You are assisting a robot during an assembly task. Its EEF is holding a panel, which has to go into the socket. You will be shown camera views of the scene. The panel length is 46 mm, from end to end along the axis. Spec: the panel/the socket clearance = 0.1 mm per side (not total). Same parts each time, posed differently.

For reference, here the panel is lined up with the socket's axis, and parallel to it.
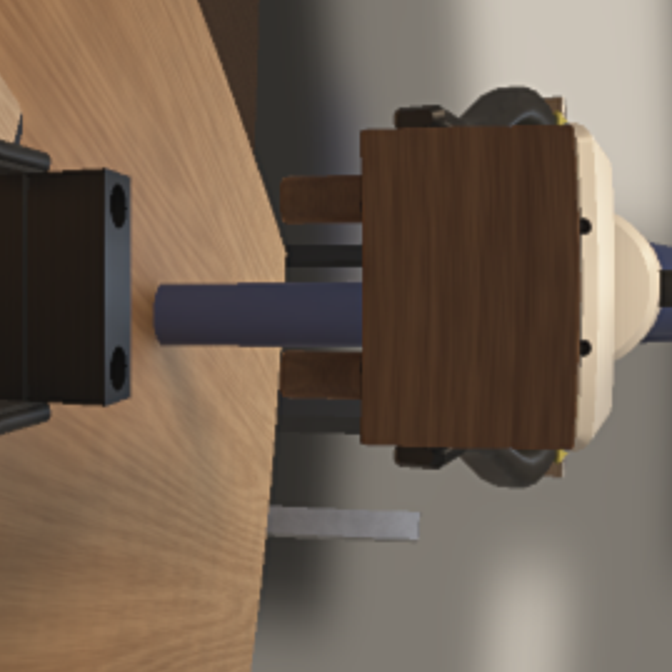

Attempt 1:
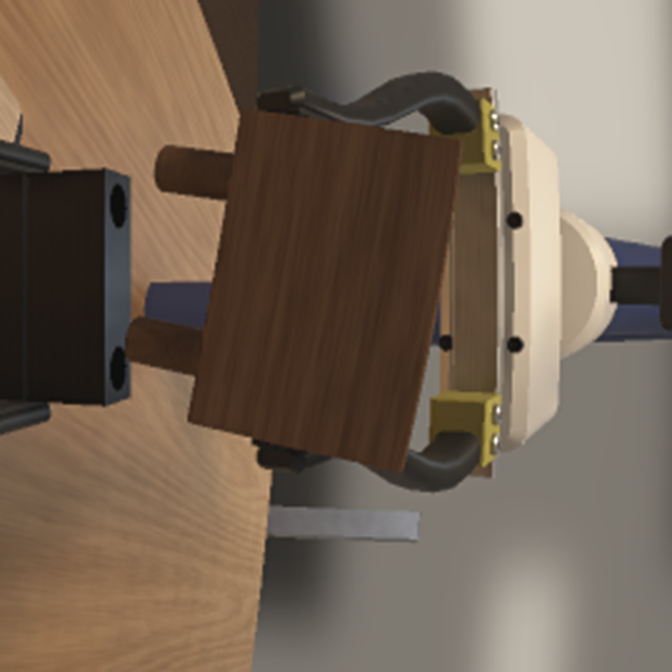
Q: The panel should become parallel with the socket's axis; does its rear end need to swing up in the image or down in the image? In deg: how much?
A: Up, 10°
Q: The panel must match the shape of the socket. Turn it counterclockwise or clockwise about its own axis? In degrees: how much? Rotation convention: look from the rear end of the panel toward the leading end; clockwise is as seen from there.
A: 0°
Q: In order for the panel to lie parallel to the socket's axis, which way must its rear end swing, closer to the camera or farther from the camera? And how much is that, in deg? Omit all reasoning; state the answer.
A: 0°

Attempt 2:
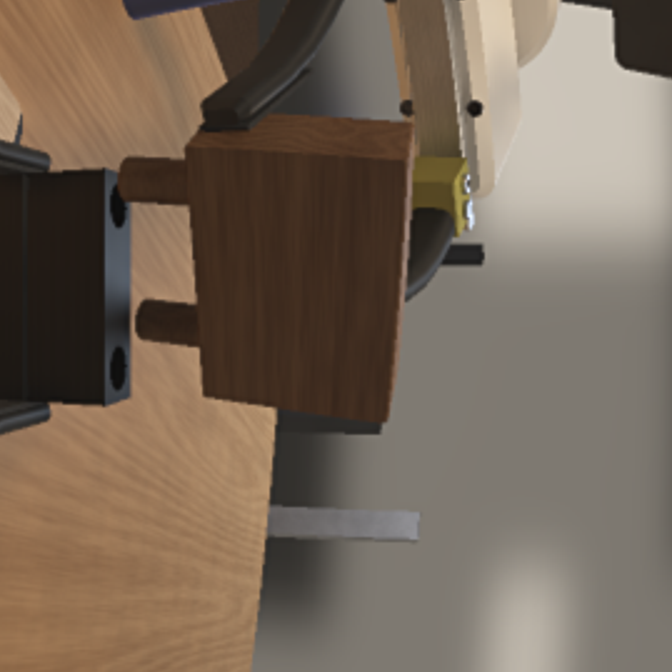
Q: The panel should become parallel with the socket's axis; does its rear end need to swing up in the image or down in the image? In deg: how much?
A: Up, 6°
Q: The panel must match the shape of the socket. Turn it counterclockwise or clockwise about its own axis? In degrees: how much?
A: Clockwise, 31°
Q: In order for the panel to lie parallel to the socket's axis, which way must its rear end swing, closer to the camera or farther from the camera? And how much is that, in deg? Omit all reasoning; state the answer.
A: Farther, 1°

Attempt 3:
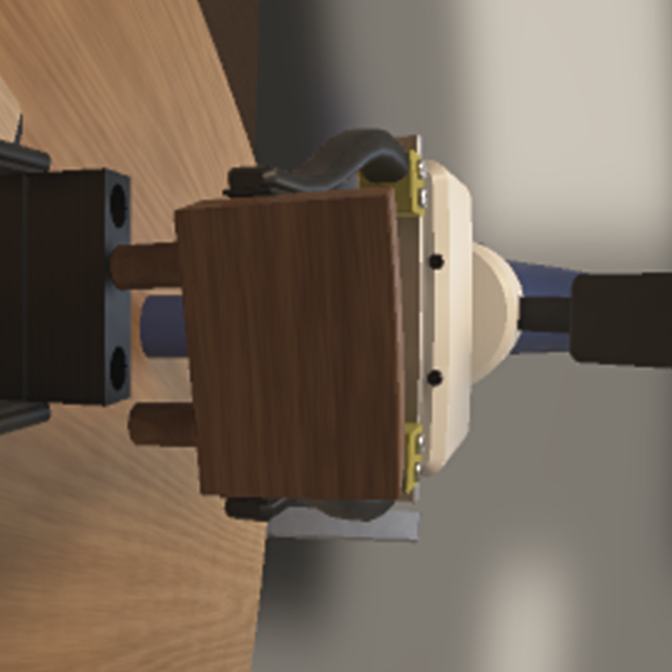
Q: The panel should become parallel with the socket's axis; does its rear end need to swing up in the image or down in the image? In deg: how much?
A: Down, 2°
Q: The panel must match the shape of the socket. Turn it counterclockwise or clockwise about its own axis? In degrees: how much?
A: Clockwise, 11°
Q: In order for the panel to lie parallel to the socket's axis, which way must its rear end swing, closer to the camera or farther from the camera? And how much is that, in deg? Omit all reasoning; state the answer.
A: Farther, 1°

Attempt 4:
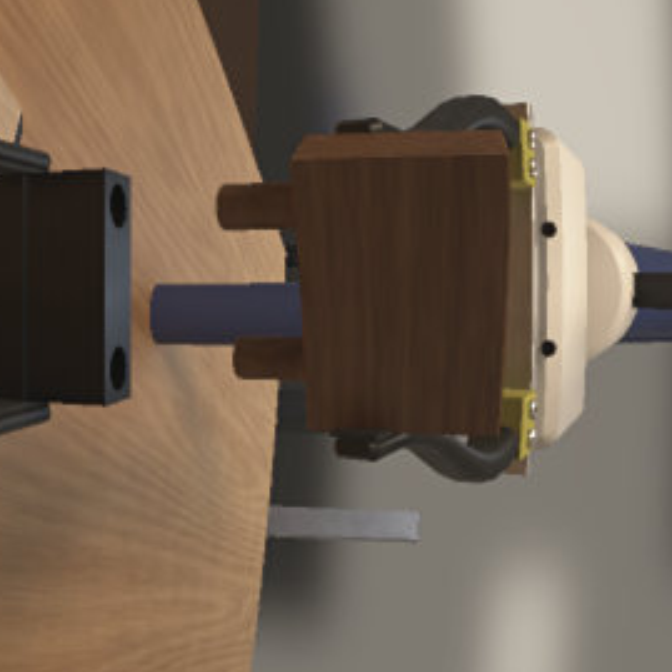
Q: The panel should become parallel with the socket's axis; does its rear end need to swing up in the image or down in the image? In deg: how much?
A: 0°
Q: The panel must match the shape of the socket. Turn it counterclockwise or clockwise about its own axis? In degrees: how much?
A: Clockwise, 24°
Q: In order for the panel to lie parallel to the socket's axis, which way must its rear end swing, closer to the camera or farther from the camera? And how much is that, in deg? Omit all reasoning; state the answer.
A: 0°
